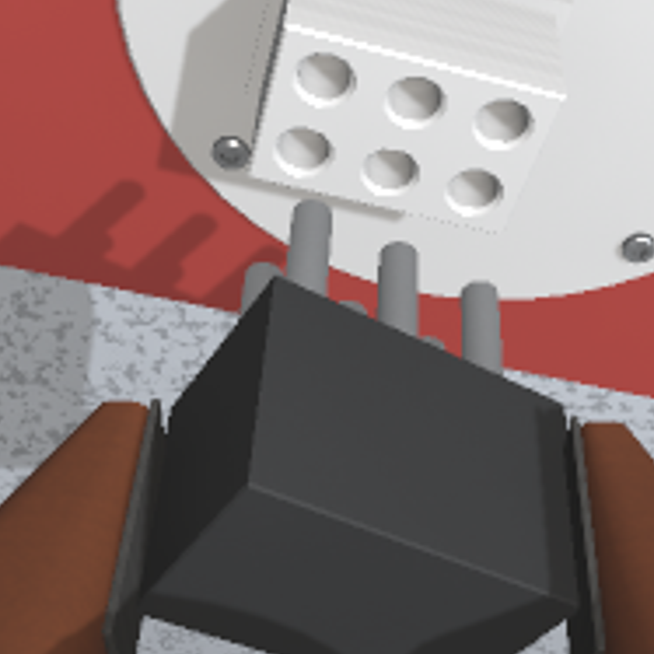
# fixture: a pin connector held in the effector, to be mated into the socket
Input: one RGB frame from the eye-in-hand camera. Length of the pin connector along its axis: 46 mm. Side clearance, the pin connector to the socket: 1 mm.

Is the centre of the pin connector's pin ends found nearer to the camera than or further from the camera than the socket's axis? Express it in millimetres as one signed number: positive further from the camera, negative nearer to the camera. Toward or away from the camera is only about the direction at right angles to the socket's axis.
7.7

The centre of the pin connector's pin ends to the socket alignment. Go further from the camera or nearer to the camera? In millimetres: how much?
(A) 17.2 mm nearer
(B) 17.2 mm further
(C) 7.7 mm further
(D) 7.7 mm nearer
D

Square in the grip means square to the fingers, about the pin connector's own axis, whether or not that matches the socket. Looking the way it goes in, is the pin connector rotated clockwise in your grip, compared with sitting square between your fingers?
Yes

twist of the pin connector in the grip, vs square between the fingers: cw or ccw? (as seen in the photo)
cw

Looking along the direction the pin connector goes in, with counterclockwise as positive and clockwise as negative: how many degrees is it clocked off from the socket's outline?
-16°

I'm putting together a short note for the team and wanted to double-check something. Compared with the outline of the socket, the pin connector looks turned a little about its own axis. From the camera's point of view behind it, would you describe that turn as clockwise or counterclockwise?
Clockwise

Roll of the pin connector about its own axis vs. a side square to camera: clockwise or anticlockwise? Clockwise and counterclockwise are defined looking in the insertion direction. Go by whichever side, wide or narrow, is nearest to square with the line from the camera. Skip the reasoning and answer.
clockwise

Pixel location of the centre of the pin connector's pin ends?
[373, 285]

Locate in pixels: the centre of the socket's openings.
[402, 139]

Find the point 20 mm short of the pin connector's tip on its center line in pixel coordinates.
[367, 408]

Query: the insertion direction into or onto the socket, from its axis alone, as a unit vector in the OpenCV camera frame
[-0.01, -0.71, 0.71]

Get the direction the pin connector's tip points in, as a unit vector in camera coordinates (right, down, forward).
[-0.01, -0.71, 0.71]

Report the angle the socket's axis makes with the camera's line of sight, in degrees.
37

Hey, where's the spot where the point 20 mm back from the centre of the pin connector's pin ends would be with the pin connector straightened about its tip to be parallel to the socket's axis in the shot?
[367, 408]

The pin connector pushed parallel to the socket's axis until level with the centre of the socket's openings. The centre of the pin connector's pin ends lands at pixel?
[377, 183]
